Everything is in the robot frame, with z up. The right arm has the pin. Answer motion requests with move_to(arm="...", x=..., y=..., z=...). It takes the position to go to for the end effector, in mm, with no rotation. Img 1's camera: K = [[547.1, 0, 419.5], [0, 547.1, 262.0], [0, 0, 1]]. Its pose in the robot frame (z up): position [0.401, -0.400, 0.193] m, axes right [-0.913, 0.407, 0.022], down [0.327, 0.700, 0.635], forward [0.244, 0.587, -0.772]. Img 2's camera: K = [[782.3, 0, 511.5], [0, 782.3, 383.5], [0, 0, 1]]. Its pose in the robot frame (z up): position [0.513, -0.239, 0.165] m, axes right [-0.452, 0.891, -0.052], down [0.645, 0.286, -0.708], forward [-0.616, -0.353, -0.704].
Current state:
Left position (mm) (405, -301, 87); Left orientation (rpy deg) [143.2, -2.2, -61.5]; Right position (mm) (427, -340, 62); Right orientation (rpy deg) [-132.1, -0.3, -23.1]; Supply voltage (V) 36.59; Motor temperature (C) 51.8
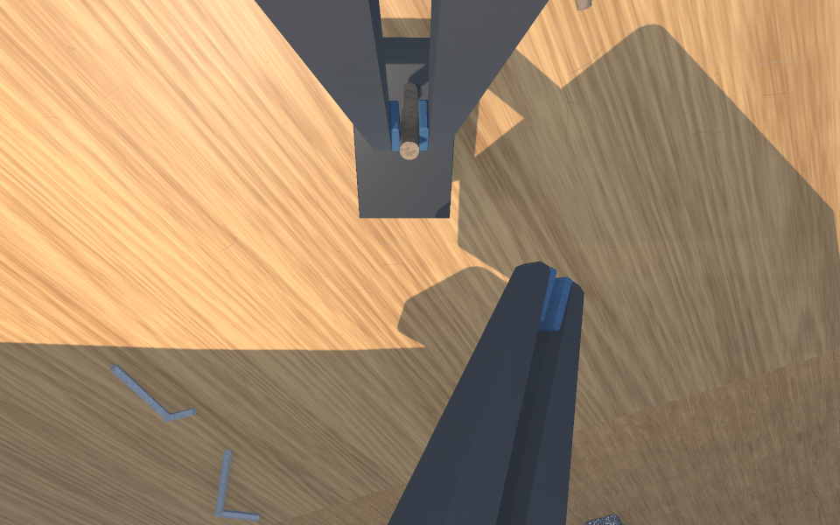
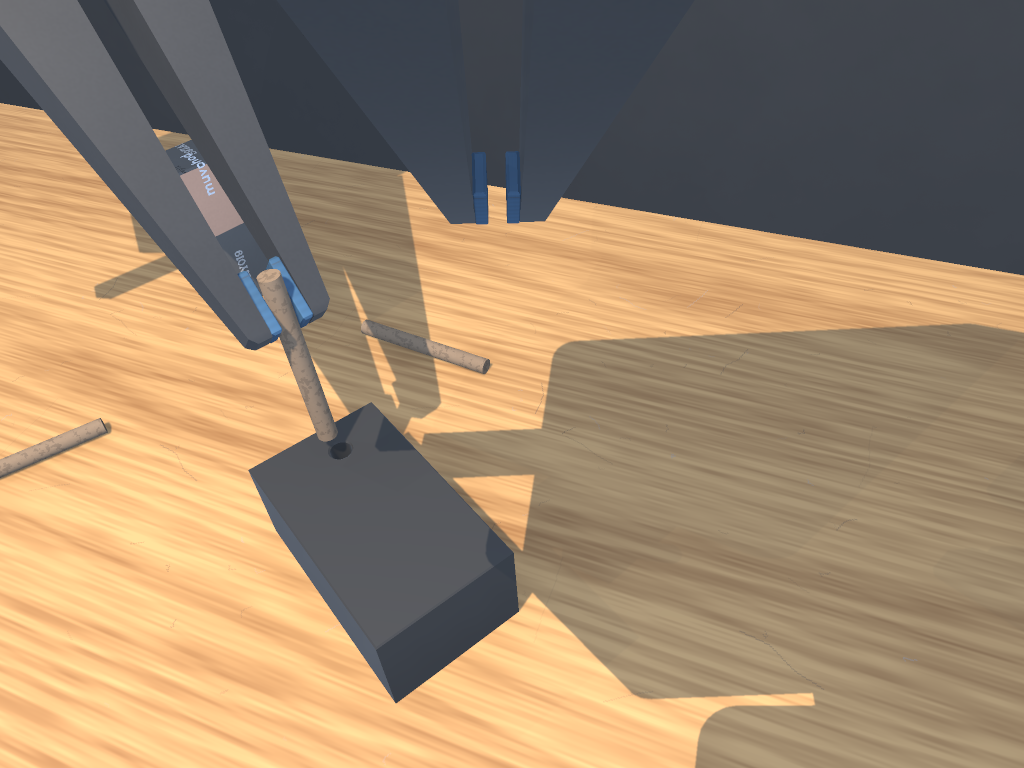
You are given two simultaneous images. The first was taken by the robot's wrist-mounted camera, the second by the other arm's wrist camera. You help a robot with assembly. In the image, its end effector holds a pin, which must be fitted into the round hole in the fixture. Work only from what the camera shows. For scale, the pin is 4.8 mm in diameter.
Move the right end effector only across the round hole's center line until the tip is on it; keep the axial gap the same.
move_to(arm="right", x=427, y=-337, z=62)
